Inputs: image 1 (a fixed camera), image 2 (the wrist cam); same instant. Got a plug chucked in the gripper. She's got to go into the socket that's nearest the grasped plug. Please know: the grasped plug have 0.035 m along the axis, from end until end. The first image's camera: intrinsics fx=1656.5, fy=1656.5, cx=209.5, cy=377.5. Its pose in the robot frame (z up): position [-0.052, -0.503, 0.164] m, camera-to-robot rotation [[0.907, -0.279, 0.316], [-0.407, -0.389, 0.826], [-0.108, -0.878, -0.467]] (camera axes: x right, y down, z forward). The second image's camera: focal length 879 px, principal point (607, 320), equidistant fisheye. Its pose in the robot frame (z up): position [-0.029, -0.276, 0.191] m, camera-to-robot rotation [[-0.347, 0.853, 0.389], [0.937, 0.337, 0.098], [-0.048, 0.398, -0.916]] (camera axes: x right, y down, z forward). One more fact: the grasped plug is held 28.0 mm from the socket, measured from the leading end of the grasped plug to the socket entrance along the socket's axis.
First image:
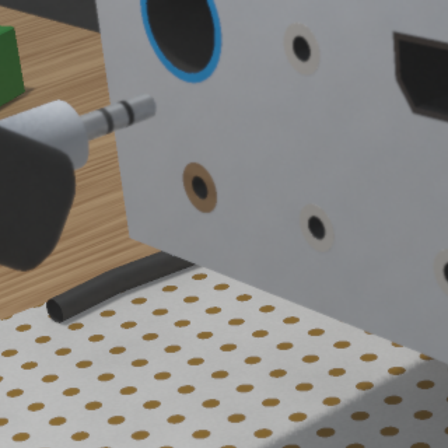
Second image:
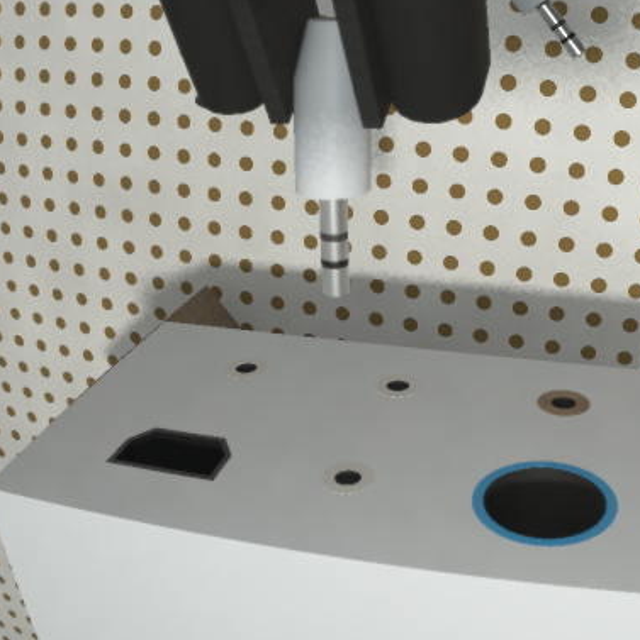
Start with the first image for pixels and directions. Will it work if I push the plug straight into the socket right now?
Yes. It's lined up and straight, so slide it straight in.
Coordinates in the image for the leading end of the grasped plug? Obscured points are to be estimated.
(150, 104)
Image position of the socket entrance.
(301, 48)
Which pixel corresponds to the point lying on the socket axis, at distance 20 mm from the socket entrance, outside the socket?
(195, 87)
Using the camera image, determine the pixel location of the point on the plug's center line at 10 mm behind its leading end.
(92, 125)
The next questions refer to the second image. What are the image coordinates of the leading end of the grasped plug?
(336, 294)
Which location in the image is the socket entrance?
(347, 477)
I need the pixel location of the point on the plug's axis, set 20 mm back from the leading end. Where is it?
(332, 140)
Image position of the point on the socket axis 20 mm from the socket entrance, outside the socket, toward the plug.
(339, 351)
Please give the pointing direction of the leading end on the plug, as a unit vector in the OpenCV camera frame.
[-0.08, 0.91, 0.40]
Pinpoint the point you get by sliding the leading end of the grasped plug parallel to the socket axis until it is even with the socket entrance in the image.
(347, 477)
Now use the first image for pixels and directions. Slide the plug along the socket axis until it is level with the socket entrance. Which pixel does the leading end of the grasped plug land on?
(301, 48)
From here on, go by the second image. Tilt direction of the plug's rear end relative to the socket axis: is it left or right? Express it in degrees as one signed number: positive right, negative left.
0
